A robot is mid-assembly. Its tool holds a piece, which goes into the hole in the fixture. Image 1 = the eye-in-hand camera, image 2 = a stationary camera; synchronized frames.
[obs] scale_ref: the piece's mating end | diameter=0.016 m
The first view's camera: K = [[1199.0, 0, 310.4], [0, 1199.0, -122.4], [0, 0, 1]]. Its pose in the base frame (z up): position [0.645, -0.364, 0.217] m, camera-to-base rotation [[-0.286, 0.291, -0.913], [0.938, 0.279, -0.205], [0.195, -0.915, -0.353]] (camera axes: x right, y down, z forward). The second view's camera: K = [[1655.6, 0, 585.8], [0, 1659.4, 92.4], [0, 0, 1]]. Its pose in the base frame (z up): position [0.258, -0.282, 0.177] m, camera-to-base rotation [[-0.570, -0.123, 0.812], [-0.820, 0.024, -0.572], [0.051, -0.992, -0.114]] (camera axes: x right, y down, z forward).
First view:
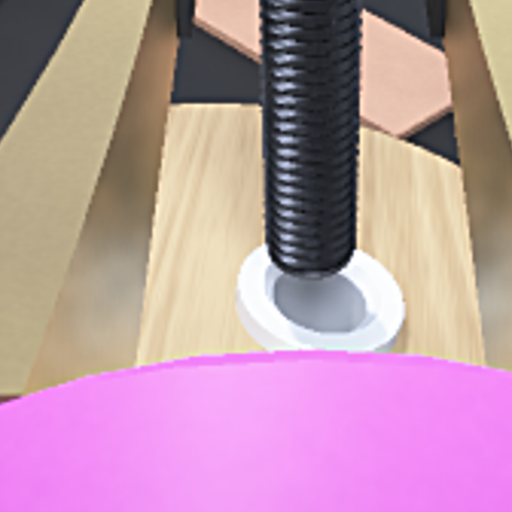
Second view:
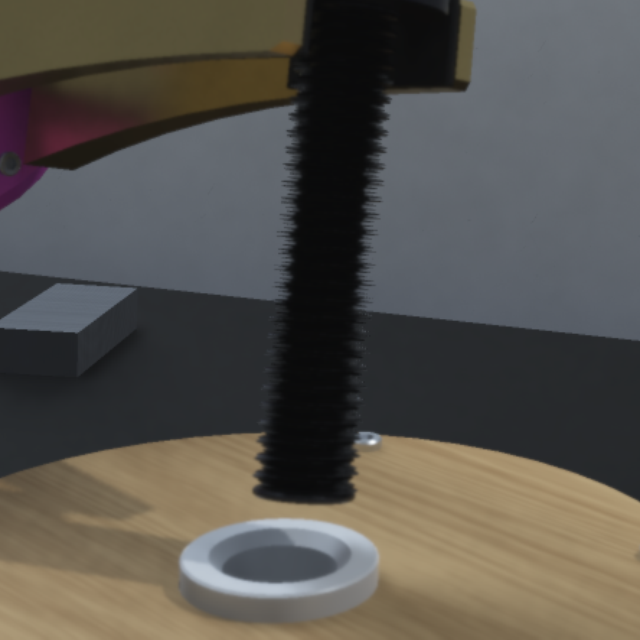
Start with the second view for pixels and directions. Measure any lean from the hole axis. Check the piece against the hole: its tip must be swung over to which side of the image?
Right
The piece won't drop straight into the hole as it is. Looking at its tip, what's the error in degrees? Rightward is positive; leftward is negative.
-4°
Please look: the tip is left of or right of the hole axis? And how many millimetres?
3.2 mm right
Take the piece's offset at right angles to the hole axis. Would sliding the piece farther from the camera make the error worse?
Yes
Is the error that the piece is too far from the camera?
Yes
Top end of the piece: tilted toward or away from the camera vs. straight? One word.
away
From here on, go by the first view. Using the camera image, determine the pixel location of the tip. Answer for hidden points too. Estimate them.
(310, 246)
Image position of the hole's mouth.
(322, 290)
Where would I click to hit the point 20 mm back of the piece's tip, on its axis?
(310, 156)
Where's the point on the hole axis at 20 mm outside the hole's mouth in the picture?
(346, 195)
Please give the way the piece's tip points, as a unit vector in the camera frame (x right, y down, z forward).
[0.00, 0.88, 0.47]
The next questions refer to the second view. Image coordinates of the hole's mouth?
(280, 554)
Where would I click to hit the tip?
(303, 497)
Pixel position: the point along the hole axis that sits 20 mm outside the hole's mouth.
(284, 423)
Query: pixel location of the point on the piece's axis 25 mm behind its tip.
(319, 328)
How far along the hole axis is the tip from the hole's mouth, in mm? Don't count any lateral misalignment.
8.0 mm
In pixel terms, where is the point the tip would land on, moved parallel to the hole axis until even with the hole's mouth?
(302, 549)
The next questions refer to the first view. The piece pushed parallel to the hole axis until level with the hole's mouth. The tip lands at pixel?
(301, 284)
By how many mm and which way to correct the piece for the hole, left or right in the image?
3.7 mm right
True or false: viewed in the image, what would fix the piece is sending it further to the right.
True
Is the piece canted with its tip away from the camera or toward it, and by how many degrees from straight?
Tip away from the camera, 9°
